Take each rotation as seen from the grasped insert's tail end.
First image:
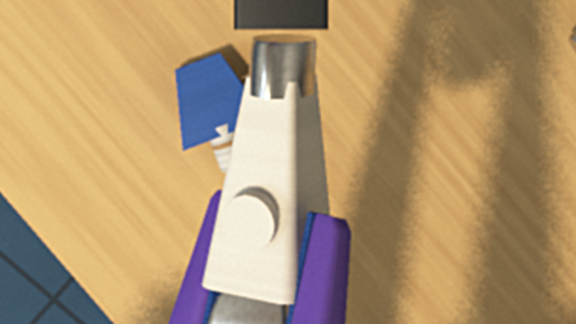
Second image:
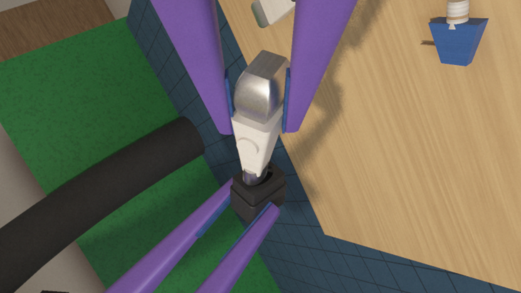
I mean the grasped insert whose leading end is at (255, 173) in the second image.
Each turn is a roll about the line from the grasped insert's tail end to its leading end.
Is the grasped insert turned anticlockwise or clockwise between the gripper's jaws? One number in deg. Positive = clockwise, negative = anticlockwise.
27
